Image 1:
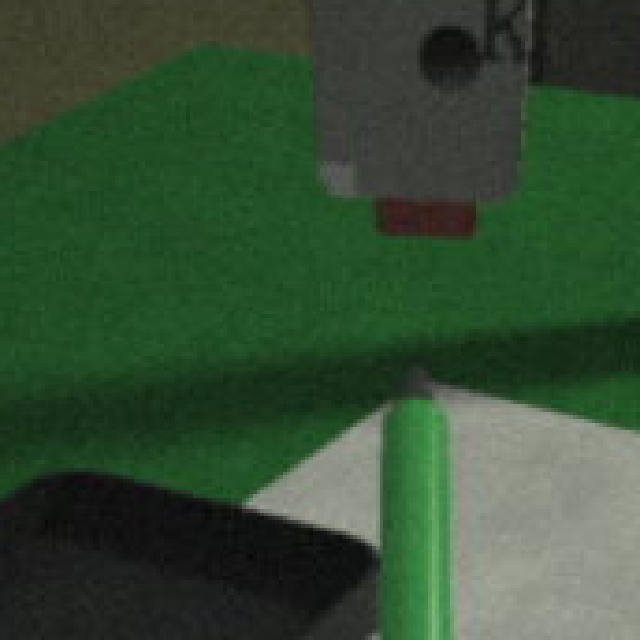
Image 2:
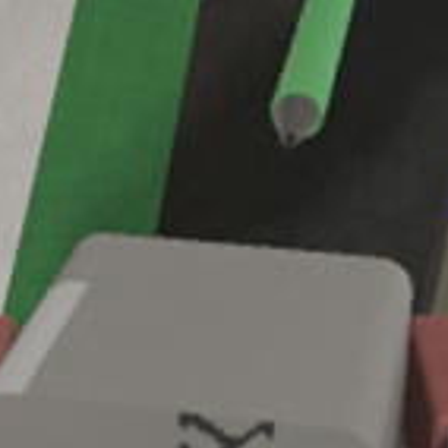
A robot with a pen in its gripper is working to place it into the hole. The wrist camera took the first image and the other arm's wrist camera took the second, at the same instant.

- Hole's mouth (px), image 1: [450, 59]
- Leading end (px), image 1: [414, 358]
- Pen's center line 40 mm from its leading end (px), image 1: [414, 600]
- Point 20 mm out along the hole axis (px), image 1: [439, 145]
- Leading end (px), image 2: [287, 148]
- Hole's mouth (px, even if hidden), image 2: [249, 324]
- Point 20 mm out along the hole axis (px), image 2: [277, 252]
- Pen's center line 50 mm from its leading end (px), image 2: [322, 25]
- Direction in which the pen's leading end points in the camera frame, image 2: [-0.18, 0.46, -0.87]
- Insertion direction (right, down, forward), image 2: [-0.21, 0.39, -0.90]
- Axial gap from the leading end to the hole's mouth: 5.70 cm
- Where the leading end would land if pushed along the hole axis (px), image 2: [211, 324]
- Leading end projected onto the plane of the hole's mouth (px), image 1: [446, 92]

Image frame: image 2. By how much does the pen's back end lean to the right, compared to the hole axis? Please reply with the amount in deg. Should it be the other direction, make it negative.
-3

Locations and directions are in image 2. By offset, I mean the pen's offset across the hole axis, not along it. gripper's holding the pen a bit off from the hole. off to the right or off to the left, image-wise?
to the left

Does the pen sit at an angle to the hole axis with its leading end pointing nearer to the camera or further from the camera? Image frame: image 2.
Further

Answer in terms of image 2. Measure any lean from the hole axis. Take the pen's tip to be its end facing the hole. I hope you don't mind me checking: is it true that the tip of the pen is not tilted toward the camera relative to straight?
Yes

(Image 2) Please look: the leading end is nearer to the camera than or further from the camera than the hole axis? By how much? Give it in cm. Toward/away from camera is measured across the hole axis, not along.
Further, 0.19 cm
